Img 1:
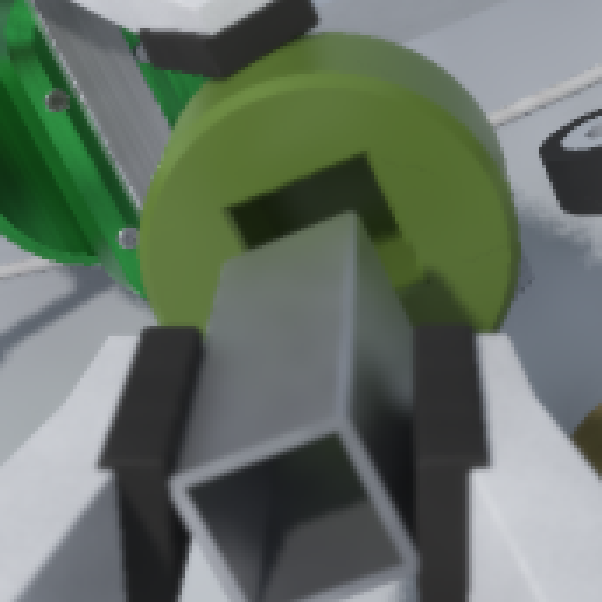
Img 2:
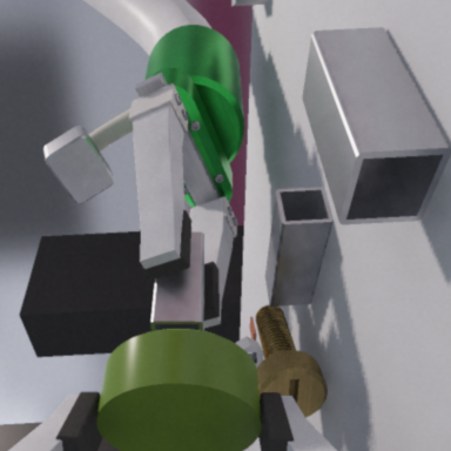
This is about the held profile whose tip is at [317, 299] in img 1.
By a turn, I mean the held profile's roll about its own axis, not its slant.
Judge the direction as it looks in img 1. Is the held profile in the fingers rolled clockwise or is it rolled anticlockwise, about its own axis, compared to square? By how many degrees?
Anticlockwise, 23°
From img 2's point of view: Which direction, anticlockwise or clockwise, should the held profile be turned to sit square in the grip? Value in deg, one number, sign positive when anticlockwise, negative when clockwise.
23
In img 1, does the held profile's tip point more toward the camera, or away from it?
Away
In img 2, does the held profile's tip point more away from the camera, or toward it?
Toward
